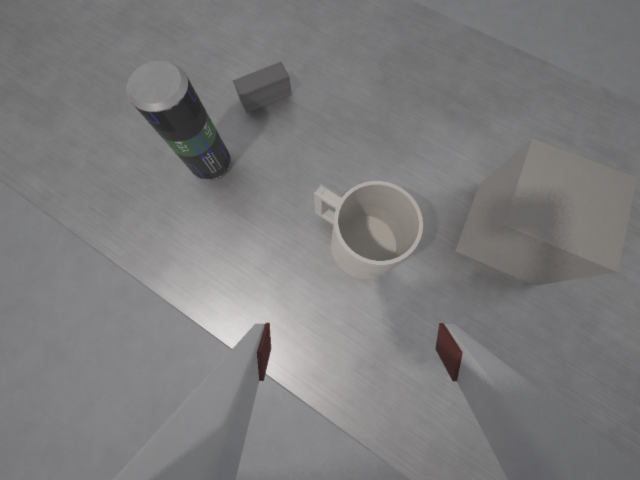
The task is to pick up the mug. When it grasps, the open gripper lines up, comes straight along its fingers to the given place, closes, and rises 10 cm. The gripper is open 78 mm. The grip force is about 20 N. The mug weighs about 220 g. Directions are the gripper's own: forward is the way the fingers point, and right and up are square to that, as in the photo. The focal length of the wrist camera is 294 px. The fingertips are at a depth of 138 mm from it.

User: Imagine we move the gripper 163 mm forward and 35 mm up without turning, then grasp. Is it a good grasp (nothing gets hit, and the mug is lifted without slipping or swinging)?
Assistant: Yes
